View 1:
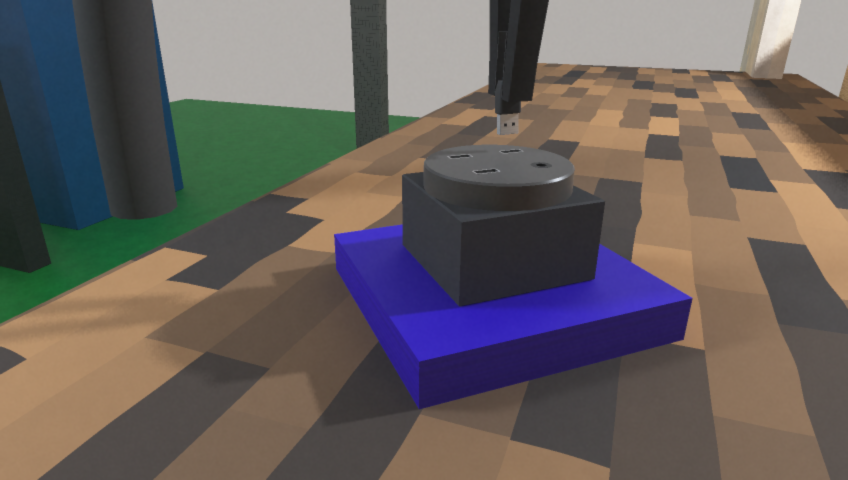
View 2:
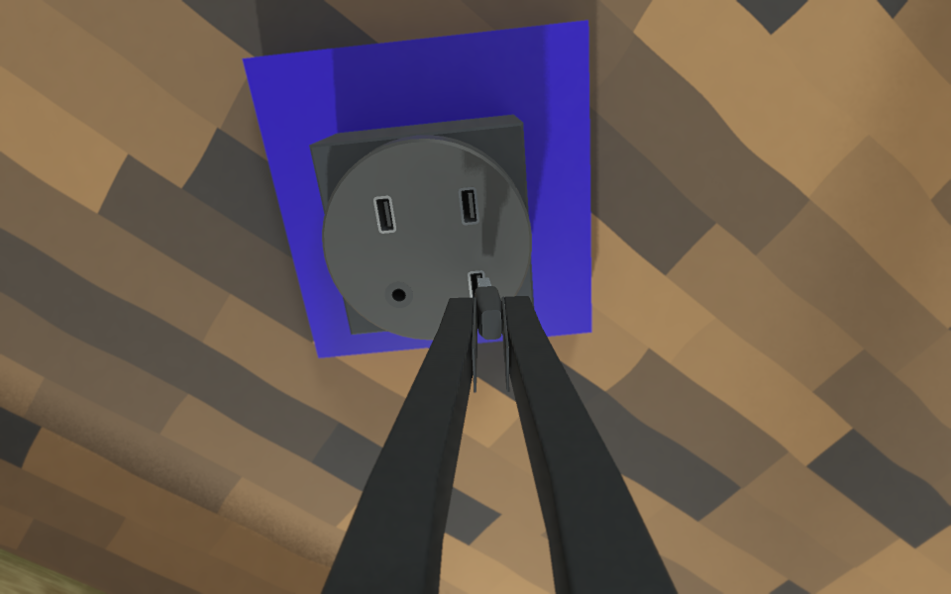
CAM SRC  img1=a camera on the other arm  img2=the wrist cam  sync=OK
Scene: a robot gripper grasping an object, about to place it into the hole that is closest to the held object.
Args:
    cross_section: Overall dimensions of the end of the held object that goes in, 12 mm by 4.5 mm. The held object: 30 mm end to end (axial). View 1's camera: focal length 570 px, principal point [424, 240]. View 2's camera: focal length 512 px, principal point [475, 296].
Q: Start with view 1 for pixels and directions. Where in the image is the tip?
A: [507, 133]
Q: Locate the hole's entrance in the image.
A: [511, 151]
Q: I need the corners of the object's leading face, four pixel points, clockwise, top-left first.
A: [496, 134], [515, 132], [518, 133], [500, 135]
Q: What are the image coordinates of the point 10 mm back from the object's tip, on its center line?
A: [507, 116]
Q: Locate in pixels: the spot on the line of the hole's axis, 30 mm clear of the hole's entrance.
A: [514, 99]
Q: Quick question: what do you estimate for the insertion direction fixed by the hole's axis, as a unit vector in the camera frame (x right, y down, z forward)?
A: [0.00, 0.92, 0.39]
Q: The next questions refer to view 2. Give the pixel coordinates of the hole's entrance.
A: [477, 287]
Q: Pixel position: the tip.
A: [483, 292]
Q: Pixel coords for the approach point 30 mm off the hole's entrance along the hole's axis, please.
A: [479, 319]
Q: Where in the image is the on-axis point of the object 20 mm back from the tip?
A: [488, 312]
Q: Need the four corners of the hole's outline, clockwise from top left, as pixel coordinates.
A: [469, 273], [482, 272], [485, 300], [473, 301]
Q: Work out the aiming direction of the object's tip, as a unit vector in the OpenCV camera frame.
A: [-0.07, -0.37, 0.93]
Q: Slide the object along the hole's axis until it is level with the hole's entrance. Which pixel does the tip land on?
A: [483, 282]
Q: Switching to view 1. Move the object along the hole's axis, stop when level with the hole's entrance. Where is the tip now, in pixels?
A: [506, 150]
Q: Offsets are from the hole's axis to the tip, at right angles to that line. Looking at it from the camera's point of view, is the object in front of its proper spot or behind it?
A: behind
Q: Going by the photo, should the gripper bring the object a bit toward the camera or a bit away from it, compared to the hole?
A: A bit toward the camera, 1.2 mm.
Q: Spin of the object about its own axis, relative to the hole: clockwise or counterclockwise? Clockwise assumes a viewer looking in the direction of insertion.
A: Clockwise
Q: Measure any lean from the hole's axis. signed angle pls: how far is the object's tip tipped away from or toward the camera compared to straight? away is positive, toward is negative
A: -2°
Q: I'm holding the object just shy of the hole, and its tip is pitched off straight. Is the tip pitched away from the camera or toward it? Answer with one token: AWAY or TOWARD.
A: TOWARD
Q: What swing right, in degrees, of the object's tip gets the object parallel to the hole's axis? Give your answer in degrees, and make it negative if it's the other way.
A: -3
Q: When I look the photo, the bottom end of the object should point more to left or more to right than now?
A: left
